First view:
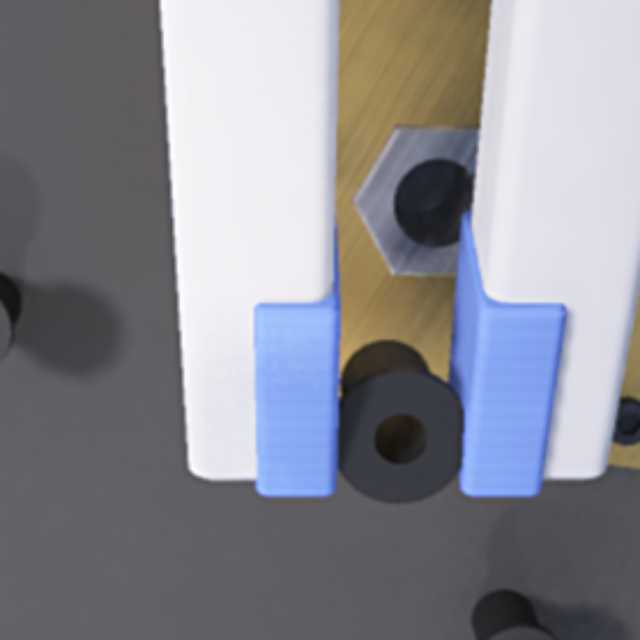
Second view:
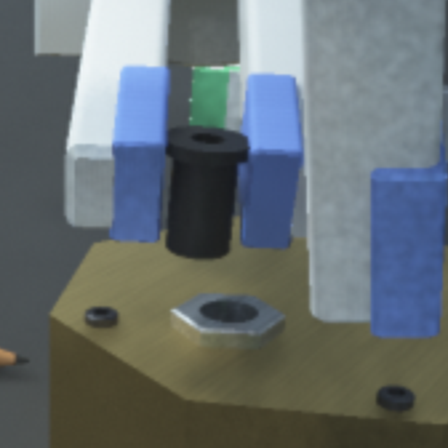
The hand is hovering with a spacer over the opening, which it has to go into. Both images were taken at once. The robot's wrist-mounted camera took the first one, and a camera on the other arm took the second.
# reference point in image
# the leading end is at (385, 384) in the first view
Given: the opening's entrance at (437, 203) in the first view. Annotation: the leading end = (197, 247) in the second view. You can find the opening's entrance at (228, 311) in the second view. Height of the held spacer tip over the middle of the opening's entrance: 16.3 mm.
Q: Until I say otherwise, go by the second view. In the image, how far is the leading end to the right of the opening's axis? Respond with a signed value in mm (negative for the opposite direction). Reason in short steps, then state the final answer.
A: Leading end at (197, 247), opening at (228, 311)
Gap along the axis ≈ 16.3 mm
Pushed straight in, it lands at (191, 349)
Its miss has a component of 34.8 px left
Scale that way ≈ 6.36 px/mm
Offset = 34.8 / 6.36 = 5.5 mm
Answer: -5.5
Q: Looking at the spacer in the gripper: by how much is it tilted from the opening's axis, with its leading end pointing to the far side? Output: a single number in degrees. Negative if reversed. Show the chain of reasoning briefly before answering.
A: If it were straight, the spacer would be seen about 71° from end-on
It's seen about 69° from end-on
Its tail end leans 71 - 69 = 2° to the near side, so its leading end points to the far side
Answer: 2
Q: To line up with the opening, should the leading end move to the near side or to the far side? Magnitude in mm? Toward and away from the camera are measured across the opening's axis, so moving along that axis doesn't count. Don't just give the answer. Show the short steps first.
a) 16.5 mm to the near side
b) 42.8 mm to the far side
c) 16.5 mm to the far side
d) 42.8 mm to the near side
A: Leading end at (197, 247), opening at (228, 311)
Gap along the axis ≈ 16.3 mm
Pushed straight in, it lands at (191, 349)
Its miss has a component of 40.8 px to the near side
Scale that way ≈ 2.47 px/mm
Offset = 40.8 / 2.47 = 16.5 mm
Answer: c
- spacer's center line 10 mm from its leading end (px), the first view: (394, 415)
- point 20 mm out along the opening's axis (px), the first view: (457, 233)
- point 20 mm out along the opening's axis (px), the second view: (237, 193)
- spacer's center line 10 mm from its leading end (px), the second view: (203, 182)
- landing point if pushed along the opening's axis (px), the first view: (376, 346)
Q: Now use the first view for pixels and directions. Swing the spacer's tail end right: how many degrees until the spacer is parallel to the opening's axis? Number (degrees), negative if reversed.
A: -1
